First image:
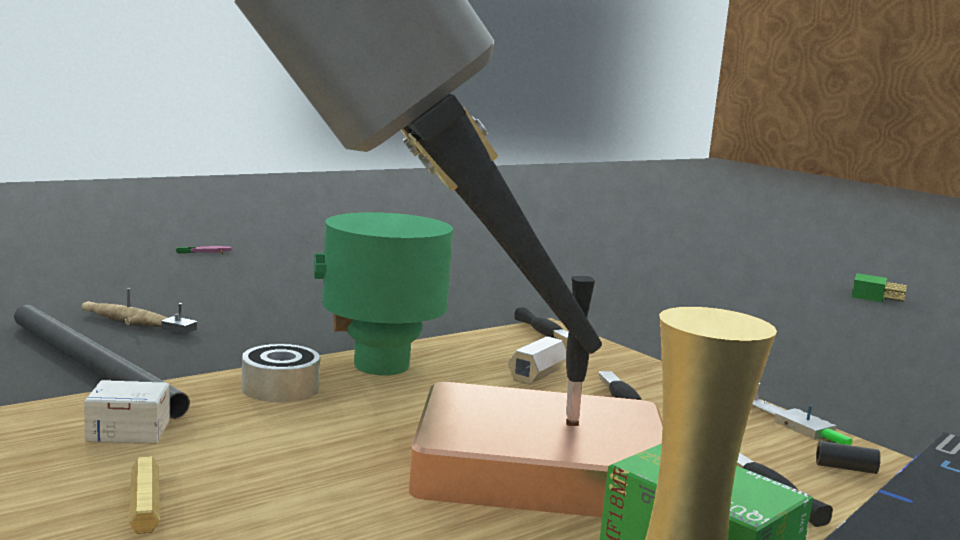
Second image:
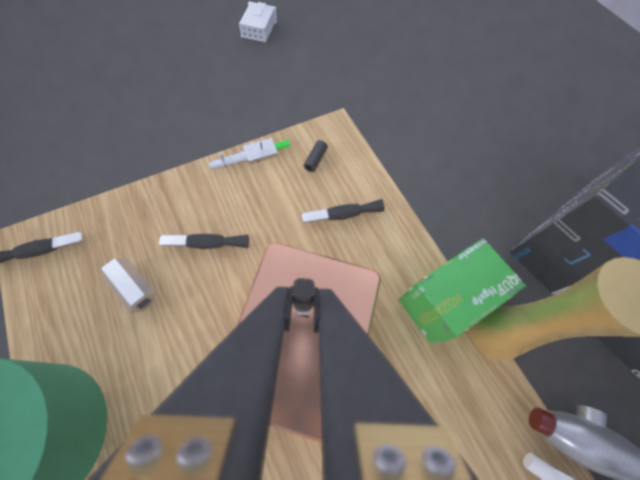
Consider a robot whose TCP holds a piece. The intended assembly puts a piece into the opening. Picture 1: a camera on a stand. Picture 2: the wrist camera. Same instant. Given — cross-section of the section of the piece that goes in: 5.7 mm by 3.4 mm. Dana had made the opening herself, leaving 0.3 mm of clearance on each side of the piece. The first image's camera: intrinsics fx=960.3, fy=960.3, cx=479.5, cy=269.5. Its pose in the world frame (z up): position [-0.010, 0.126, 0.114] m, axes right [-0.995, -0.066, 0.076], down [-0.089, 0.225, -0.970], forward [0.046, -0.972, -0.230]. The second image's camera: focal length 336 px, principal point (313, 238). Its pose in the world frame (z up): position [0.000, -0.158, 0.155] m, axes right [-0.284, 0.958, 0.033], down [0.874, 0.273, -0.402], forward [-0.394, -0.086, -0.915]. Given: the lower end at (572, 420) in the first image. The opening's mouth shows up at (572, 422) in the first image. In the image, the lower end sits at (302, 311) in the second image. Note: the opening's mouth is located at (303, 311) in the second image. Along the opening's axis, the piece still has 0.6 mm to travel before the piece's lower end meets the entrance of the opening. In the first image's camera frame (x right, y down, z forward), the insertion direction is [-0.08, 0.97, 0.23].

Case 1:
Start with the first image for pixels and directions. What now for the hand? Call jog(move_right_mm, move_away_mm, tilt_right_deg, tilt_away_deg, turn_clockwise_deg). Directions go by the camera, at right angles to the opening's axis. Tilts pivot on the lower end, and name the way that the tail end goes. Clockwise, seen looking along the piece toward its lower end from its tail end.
jog(0.2, 0.0, 2, 1, 14)
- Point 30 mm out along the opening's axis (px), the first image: (582, 333)
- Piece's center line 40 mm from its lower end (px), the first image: (581, 301)
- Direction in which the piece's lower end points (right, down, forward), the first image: [-0.05, 0.97, 0.24]
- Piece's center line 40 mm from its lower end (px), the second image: (303, 292)
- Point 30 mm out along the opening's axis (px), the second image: (303, 296)
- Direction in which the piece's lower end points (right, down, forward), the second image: [-0.04, 0.37, 0.93]
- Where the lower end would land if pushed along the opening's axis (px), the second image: (302, 312)
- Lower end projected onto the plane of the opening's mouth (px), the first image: (572, 422)
